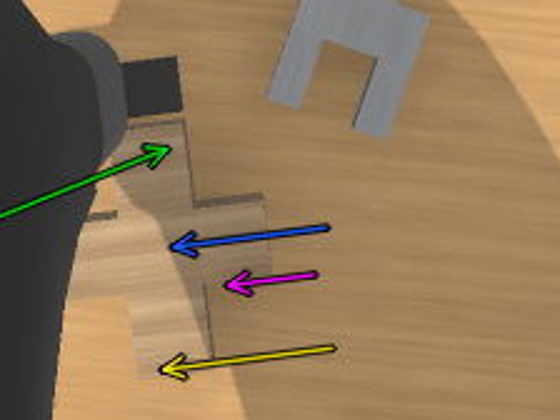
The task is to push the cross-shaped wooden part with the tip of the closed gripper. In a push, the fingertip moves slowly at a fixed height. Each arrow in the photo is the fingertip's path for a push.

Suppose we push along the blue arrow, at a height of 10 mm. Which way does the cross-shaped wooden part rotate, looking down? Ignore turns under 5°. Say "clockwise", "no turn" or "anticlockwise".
no turn

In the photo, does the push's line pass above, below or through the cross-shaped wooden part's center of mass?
Through it

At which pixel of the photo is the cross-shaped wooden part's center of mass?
[162, 246]

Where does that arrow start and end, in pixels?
From [326, 227] to [174, 247]
